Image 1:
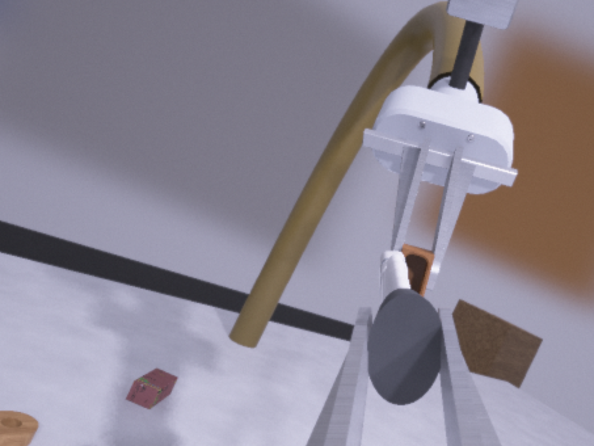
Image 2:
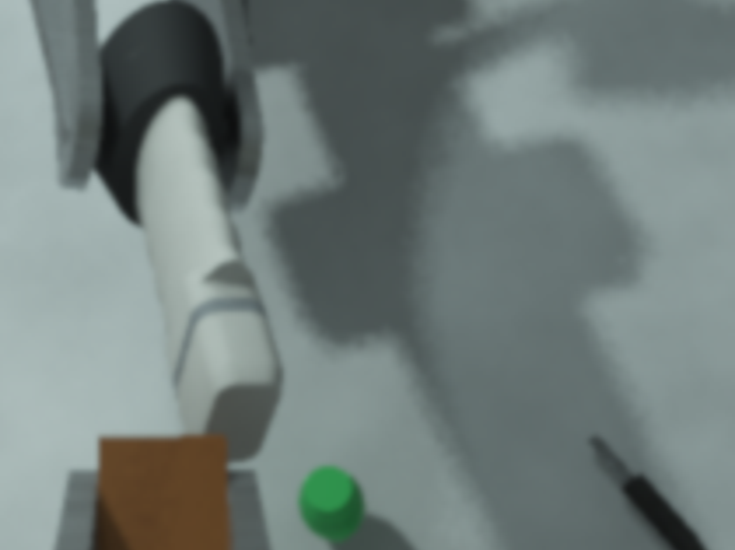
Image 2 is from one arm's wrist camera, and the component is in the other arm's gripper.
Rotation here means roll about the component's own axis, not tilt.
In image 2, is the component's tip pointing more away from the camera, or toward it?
toward

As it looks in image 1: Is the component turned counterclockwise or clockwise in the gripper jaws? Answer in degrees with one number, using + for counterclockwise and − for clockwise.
-4

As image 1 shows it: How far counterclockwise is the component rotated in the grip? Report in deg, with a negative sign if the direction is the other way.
-4

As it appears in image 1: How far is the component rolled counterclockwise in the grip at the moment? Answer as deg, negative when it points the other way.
-4
